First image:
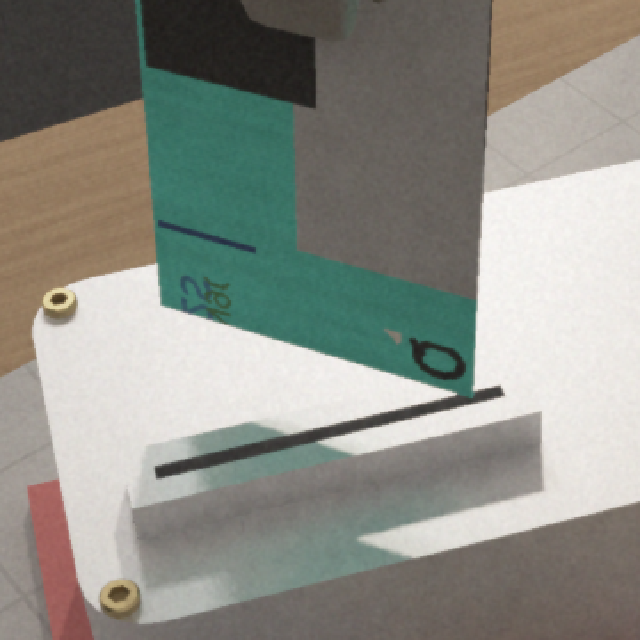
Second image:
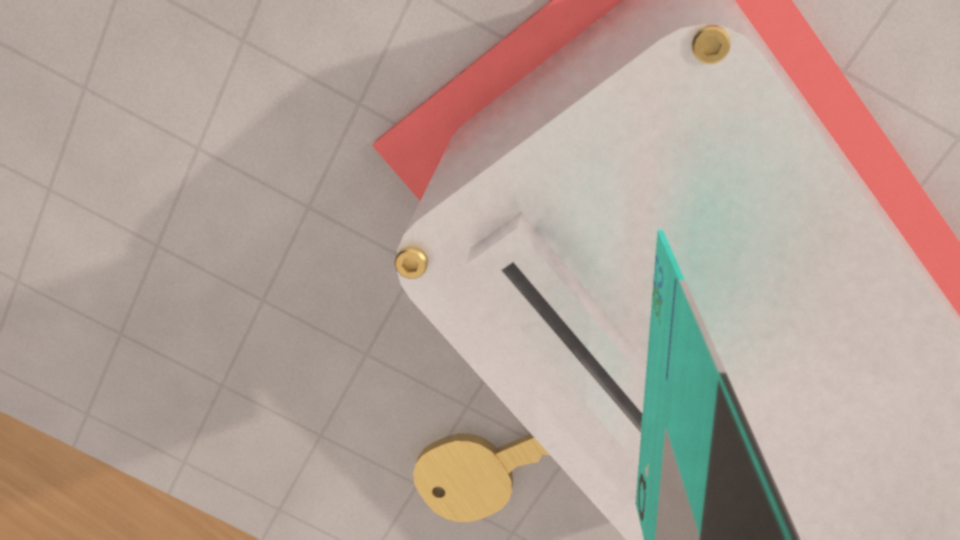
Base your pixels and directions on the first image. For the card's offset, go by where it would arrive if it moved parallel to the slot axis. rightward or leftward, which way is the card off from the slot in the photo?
leftward
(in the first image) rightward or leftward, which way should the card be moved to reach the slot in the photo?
rightward
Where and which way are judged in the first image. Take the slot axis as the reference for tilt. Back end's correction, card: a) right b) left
b
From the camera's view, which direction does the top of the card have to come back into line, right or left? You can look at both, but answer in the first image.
Left
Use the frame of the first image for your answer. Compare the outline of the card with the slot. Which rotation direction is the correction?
Counterclockwise
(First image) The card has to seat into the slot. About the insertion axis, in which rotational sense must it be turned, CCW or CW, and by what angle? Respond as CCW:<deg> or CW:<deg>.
CCW:40
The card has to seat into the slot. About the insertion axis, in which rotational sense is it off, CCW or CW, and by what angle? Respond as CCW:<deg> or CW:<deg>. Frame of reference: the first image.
CW:40
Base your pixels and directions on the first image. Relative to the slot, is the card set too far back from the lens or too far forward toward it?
Too far back from the lens, 10 mm.
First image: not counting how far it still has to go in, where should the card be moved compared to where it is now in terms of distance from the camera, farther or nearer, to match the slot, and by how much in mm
nearer, 10 mm
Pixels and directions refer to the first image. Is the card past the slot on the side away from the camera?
Yes
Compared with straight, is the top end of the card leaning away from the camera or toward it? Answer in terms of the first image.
Away
